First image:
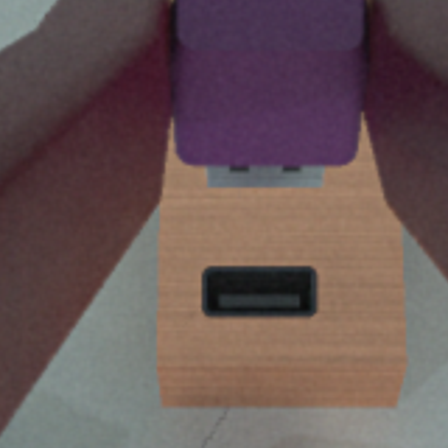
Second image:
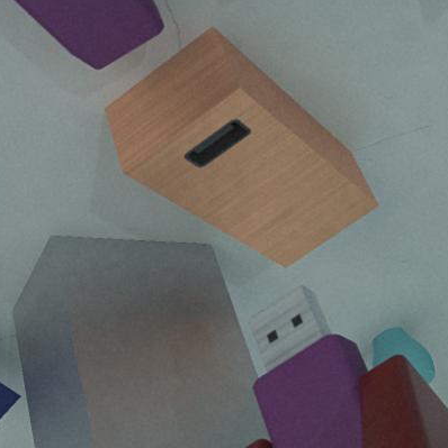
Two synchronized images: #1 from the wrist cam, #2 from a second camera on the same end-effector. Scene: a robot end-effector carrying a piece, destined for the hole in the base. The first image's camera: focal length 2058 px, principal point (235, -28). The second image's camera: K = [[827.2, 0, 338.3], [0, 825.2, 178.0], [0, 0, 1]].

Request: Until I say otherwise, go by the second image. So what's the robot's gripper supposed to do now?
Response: It's lined up and straight, so slide it straight in.
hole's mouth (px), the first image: (259, 291)
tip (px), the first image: (264, 168)
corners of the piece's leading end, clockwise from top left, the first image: (207, 148), (321, 148), (322, 188), (206, 188)
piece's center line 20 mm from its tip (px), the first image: (267, 91)
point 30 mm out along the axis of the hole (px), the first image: (262, 204)
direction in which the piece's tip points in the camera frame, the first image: [0.00, 0.45, 0.89]
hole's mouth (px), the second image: (217, 143)
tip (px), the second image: (280, 304)
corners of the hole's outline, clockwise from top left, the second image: (186, 155), (234, 120), (248, 131), (201, 165)
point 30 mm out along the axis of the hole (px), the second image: (262, 259)
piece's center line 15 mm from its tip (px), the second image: (309, 378)
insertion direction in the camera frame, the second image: [-0.36, -0.74, 0.57]
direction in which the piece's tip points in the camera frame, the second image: [-0.36, -0.74, 0.57]
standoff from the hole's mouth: 40.1 mm
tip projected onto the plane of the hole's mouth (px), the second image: (218, 144)
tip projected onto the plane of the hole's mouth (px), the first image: (260, 289)
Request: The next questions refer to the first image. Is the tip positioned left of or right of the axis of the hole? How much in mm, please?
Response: 0.1 mm right
